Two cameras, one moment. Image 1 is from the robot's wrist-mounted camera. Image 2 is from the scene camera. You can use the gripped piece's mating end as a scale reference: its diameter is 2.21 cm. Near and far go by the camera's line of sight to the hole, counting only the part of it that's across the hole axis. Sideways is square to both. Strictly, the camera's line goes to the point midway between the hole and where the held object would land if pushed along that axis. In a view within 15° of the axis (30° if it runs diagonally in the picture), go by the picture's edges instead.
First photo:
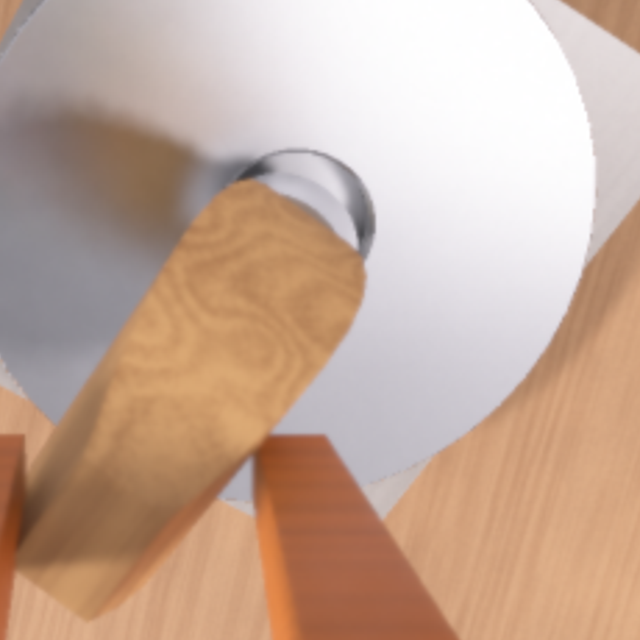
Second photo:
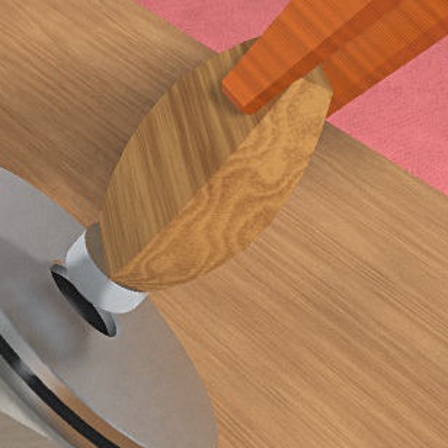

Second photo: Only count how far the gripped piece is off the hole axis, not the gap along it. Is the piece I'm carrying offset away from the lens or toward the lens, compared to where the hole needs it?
It's offset toward the lens.

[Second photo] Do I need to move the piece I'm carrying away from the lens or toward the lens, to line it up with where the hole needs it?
I need to move it away from the lens.

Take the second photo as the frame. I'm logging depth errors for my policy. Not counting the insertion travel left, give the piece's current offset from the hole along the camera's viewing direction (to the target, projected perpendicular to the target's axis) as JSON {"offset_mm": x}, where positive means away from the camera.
{"offset_mm": -1.8}

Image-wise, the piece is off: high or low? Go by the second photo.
High

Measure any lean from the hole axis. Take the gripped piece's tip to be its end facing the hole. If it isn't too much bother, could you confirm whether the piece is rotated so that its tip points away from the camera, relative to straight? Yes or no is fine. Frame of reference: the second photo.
Yes
